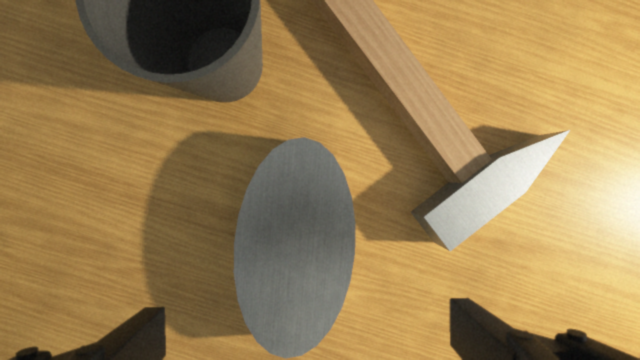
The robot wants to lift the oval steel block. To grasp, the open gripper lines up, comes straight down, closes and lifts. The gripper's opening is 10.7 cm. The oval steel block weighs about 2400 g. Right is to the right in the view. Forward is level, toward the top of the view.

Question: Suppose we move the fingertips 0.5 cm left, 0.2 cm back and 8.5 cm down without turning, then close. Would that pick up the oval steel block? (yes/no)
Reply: no
